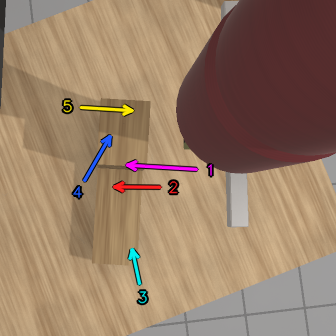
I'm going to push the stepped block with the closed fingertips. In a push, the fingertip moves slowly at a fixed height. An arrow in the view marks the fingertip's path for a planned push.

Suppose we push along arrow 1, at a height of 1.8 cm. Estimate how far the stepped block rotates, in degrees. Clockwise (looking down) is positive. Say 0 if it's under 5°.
0
